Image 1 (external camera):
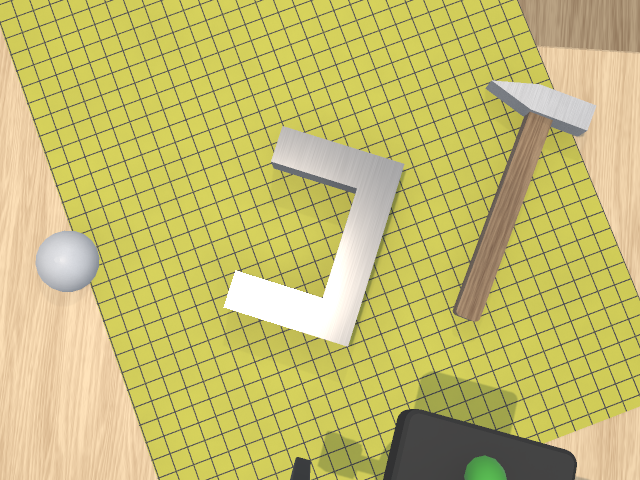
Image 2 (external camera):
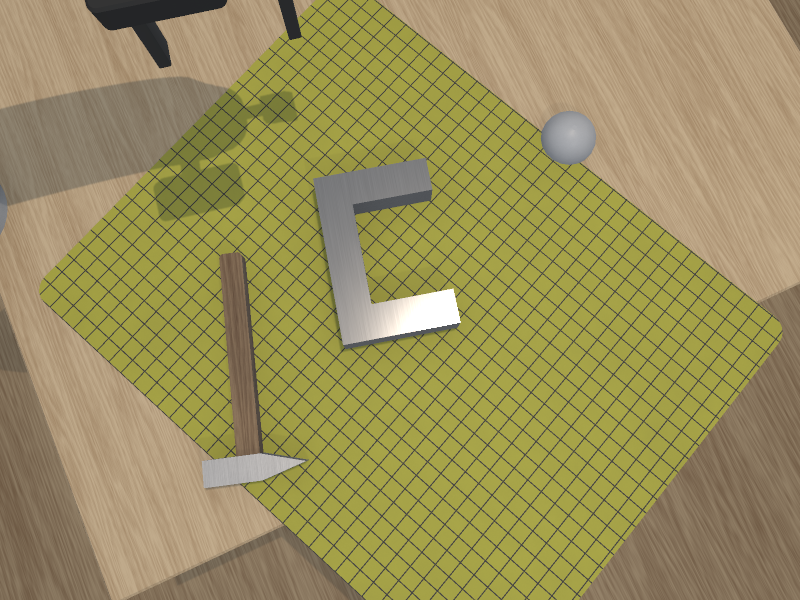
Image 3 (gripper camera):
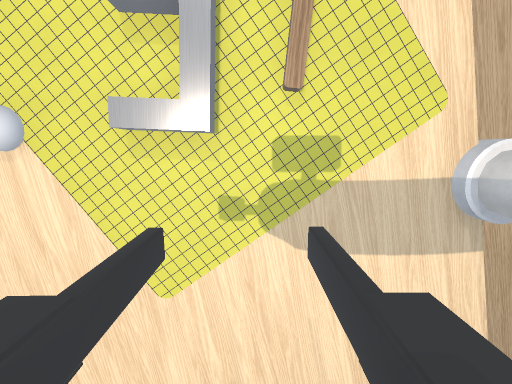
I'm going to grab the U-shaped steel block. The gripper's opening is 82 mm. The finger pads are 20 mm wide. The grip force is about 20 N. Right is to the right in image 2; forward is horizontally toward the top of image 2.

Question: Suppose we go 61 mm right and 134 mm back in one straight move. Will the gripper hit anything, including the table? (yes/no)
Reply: no
